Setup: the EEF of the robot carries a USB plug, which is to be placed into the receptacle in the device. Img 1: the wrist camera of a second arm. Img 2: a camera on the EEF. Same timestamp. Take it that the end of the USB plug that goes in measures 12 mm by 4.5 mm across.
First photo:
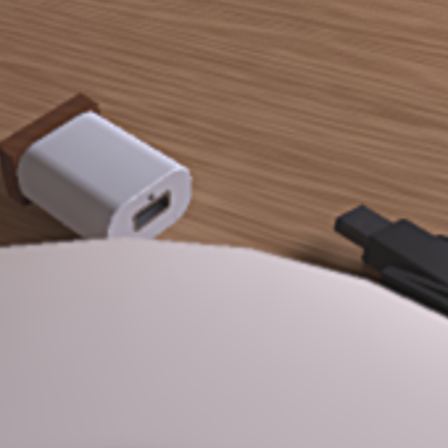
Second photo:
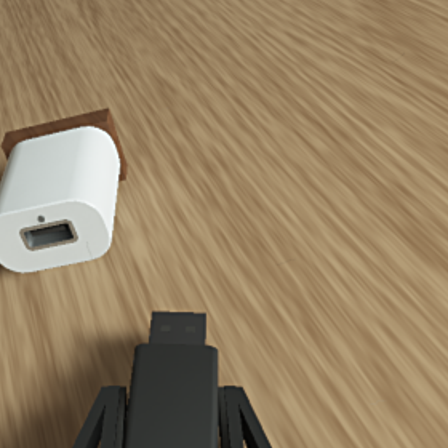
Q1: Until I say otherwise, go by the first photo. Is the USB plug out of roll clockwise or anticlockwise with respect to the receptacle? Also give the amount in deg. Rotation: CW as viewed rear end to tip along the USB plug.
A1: clockwise, 14 deg
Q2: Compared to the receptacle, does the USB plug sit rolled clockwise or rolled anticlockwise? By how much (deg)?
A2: clockwise, 14 deg
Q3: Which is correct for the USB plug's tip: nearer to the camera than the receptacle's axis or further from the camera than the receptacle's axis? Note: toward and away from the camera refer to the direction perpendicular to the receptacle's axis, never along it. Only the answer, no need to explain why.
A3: further
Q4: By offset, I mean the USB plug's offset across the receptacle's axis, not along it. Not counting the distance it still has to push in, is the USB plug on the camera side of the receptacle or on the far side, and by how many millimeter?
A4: On the far side, 24 mm.
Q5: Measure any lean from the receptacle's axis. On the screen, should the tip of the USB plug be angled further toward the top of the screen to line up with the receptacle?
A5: No
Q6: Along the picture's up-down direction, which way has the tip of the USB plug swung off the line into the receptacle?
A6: Upward
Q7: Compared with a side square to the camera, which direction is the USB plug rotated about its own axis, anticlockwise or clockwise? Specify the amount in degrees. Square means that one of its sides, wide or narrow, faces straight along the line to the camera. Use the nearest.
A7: anticlockwise, 35 deg
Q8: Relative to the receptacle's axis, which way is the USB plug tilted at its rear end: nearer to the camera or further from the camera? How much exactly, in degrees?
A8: nearer, 2 deg
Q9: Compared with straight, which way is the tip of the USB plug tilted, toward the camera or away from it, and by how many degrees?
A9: Away from the camera, 2°
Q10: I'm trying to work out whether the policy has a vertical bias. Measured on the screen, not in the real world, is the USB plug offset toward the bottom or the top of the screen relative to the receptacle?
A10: Top
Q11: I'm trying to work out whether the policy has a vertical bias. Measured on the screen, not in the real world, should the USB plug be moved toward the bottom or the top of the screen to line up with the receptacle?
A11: Bottom
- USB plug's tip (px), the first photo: [347, 216]
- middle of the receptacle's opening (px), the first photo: [152, 211]
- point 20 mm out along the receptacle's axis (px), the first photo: [203, 244]
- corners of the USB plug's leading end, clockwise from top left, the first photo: [335, 216], [362, 203], [358, 216], [331, 230]
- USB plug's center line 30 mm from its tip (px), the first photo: [438, 272]
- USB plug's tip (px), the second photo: [179, 318]
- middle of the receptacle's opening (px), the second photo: [48, 235]
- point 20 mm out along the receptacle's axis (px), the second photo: [38, 282]
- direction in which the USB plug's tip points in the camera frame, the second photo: [0.05, -0.72, 0.69]
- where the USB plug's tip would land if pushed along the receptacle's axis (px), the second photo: [178, 213]
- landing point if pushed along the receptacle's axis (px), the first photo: [236, 154]
